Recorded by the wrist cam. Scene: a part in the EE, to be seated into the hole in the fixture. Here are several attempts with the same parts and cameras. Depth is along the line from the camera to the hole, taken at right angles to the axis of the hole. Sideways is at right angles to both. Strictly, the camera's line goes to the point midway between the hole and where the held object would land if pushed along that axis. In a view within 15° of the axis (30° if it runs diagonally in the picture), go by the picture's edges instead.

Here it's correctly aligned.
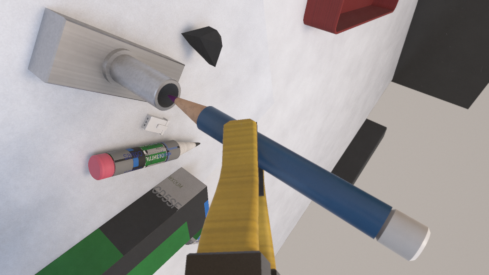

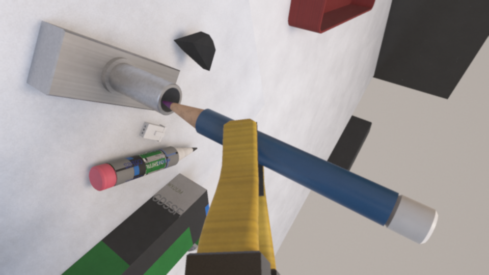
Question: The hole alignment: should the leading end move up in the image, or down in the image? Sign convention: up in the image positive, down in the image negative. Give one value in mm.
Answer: 2.1

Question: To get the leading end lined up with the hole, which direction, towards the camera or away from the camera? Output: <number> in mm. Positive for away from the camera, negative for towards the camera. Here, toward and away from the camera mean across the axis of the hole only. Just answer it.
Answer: 4.0

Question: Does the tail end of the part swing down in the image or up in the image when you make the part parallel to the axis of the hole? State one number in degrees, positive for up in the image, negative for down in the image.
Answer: -0.2

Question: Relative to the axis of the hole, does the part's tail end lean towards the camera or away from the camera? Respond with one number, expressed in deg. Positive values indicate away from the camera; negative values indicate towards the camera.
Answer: 0.3

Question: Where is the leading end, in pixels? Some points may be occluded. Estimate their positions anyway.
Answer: [163, 101]

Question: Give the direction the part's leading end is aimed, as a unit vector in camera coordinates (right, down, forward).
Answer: [-0.82, -0.38, 0.42]

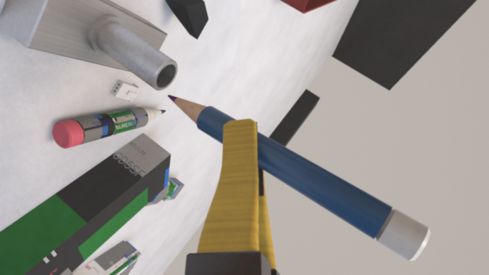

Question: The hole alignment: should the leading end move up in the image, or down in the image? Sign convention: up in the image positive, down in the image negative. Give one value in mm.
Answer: 6.5

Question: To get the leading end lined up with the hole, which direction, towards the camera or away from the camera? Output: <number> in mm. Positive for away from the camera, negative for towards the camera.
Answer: -4.0

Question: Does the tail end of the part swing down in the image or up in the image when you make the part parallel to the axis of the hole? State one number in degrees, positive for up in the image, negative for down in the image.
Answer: -4.2

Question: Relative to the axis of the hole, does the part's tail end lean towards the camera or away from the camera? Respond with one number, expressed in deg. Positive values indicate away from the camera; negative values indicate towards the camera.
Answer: -15.7

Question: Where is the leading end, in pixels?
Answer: [168, 95]

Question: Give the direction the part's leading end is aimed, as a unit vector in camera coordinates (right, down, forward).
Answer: [-0.77, -0.45, 0.46]

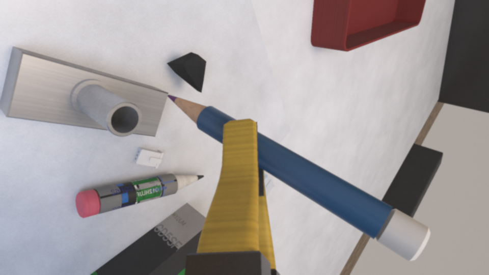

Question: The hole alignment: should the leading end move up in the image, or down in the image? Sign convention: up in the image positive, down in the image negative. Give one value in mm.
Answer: -18.1

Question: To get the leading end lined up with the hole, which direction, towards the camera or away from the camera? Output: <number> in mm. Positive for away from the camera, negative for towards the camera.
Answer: -11.3

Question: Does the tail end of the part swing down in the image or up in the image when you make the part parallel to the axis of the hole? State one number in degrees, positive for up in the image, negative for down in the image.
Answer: 4.0

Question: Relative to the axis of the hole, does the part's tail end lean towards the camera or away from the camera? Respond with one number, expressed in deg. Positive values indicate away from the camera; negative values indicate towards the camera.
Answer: 11.7

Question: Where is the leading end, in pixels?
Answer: [168, 95]

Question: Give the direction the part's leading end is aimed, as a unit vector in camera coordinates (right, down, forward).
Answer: [-0.77, -0.45, 0.46]

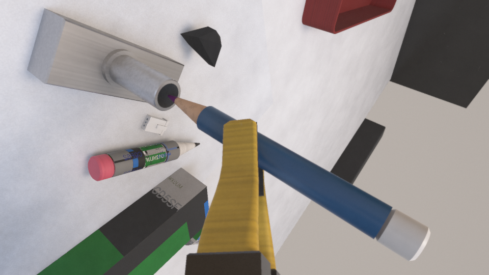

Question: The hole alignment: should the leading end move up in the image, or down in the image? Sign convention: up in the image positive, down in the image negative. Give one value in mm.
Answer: -0.1

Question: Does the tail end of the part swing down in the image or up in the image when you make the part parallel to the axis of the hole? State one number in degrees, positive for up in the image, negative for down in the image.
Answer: 0.4

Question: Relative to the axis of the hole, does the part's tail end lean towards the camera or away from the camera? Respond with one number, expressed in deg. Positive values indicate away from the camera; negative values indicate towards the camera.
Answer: -0.2

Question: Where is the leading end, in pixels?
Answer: [168, 95]

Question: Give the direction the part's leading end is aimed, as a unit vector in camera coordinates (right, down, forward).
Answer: [-0.77, -0.45, 0.46]

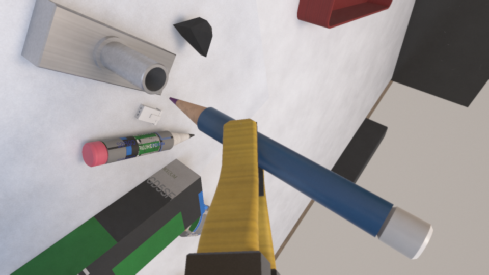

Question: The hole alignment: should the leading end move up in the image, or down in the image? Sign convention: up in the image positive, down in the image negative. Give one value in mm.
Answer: 4.2

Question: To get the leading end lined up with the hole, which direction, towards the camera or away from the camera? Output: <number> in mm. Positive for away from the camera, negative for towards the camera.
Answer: -2.3

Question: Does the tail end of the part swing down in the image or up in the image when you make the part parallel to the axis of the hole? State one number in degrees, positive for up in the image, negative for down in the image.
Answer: -0.6

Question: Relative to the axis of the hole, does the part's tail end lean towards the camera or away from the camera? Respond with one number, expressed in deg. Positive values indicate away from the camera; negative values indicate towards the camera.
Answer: -1.4

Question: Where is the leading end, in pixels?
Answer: [170, 98]

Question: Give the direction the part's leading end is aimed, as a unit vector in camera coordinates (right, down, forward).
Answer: [-0.76, -0.43, 0.49]

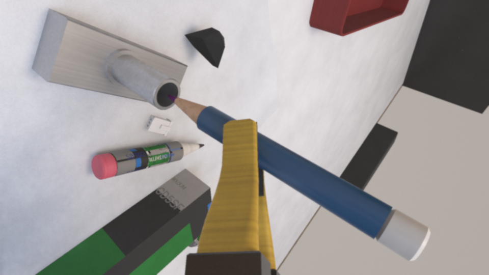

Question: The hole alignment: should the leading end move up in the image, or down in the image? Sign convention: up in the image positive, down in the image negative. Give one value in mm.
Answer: 0.1

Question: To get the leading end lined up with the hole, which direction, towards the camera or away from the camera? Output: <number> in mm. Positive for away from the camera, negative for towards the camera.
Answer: 0.1

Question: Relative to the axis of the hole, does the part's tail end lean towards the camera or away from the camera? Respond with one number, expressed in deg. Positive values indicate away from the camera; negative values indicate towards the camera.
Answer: 2.0

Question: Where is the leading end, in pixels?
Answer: [168, 95]

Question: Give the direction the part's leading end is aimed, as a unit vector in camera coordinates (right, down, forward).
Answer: [-0.77, -0.45, 0.46]

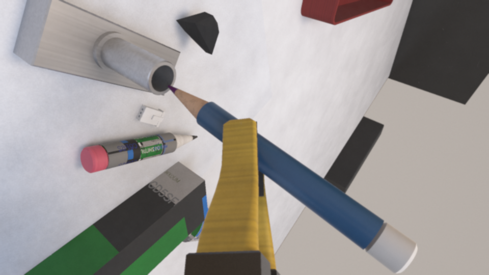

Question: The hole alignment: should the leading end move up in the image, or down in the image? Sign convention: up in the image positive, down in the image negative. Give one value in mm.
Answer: 1.6

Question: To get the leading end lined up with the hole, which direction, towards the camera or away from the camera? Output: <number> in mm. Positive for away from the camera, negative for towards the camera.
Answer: -4.7

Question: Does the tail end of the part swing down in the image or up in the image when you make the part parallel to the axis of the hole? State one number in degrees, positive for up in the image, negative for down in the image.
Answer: 5.9

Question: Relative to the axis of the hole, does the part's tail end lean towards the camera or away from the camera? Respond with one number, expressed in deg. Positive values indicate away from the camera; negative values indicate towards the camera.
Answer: 3.0

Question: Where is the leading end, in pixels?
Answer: [168, 86]

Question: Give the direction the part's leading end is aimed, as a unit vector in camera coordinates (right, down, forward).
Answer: [-0.75, -0.54, 0.40]
